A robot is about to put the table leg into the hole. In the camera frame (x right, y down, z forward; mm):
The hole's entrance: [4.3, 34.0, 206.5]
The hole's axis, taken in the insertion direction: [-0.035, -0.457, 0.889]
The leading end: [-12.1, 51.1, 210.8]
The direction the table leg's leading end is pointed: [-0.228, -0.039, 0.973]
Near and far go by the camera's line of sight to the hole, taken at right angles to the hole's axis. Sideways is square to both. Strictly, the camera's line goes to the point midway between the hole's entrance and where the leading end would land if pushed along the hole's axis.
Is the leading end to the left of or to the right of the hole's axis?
Left
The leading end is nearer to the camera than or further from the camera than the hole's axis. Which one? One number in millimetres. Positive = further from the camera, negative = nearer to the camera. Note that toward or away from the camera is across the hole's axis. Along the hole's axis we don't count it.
+16.9
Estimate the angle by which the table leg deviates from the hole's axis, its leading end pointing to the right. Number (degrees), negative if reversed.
-11.7
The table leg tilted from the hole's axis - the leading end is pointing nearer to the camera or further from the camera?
Further
